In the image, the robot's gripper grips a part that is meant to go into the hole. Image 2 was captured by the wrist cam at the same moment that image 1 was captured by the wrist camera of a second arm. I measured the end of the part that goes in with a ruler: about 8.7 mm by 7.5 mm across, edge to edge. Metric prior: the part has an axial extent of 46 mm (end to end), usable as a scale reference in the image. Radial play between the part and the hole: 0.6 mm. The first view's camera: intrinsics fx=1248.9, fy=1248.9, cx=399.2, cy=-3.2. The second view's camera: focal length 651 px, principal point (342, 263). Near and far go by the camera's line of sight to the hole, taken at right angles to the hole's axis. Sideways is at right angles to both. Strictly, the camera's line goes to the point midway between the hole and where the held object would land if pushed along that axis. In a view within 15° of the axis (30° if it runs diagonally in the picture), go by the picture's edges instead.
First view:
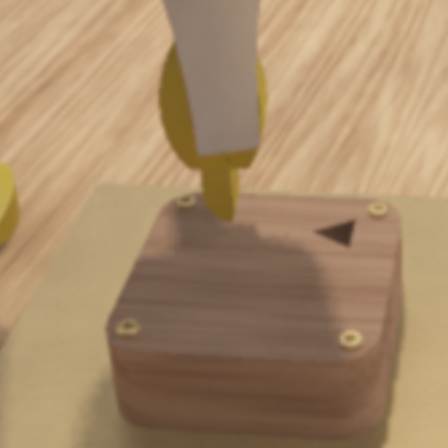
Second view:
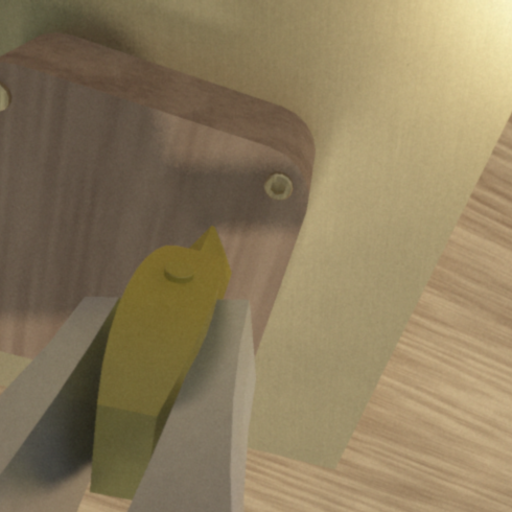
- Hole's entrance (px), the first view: (339, 232)
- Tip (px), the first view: (228, 218)
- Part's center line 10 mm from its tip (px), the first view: (223, 180)
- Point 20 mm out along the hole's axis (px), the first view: (334, 155)
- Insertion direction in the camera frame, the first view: [0.03, 0.90, 0.43]
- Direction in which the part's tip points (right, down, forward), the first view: [0.04, 0.90, 0.44]
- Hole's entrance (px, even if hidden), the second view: (181, 343)
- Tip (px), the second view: (212, 239)
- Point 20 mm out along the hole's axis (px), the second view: (152, 423)
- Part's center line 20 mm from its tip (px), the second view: (182, 310)
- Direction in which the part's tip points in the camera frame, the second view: [0.03, -0.51, 0.86]
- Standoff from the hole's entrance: 2.3 mm
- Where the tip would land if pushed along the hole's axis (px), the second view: (215, 232)
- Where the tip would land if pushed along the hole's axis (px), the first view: (229, 226)

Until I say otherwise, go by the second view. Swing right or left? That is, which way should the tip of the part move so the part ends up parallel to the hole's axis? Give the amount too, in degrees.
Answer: 1° left

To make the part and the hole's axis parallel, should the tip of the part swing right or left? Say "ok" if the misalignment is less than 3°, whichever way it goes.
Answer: ok

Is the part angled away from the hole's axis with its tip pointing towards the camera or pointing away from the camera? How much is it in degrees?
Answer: 0°

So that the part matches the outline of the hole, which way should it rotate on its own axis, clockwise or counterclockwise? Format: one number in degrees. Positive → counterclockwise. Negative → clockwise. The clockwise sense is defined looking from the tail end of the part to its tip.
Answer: -4

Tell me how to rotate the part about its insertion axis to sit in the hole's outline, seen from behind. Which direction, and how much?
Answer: Clockwise, 4 degrees

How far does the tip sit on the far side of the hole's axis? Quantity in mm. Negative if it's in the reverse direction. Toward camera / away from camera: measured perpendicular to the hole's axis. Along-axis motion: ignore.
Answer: -24.6

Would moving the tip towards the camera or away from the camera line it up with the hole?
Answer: Away

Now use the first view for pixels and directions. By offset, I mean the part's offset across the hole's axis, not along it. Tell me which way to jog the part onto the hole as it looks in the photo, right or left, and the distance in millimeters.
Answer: Right, 23.8 millimeters

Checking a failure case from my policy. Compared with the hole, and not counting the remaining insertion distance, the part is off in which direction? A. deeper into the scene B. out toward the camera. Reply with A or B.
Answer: A
